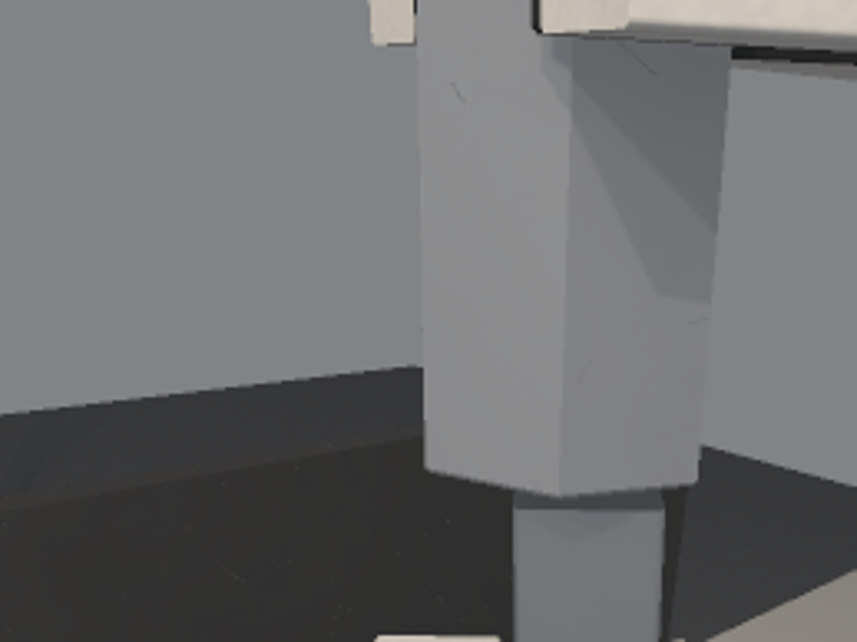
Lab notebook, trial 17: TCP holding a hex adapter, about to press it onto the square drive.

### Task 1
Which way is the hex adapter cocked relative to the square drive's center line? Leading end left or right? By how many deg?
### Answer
Left, 1°
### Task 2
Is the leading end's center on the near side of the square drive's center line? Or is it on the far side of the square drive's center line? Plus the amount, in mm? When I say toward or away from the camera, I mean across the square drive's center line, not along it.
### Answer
Near side, 0.1 mm
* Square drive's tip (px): (587, 488)
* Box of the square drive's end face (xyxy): [512, 467, 666, 511]
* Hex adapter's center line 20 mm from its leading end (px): (575, 113)
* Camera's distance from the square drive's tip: 8.1 cm
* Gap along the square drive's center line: 1.8 mm
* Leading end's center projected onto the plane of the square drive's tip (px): (564, 488)
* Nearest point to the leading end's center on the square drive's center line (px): (587, 461)
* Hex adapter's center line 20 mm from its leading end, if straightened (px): (566, 113)
